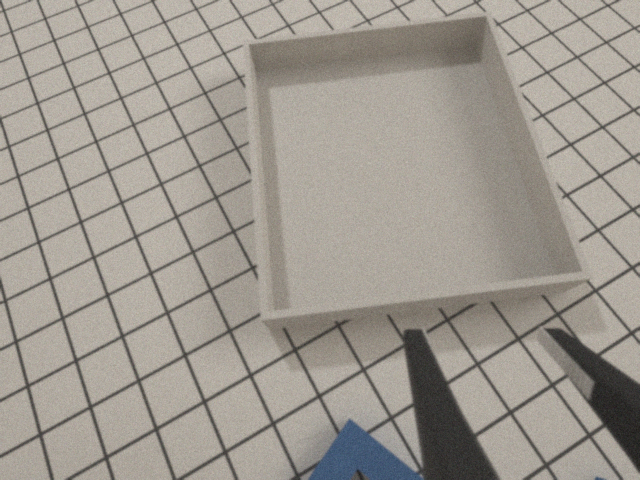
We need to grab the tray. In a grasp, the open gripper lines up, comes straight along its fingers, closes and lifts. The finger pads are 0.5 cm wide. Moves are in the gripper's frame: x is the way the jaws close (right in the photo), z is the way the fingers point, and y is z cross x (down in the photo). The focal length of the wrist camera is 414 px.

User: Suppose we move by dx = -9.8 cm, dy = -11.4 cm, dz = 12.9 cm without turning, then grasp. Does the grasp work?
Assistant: No

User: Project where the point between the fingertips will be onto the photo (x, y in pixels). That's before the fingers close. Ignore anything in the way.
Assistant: [242, 32]

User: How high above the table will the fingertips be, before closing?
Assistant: 6.4 cm

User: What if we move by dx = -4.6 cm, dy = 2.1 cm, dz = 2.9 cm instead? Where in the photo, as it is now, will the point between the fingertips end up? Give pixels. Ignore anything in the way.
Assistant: [342, 341]

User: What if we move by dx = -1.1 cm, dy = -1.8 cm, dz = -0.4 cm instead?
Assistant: [454, 291]
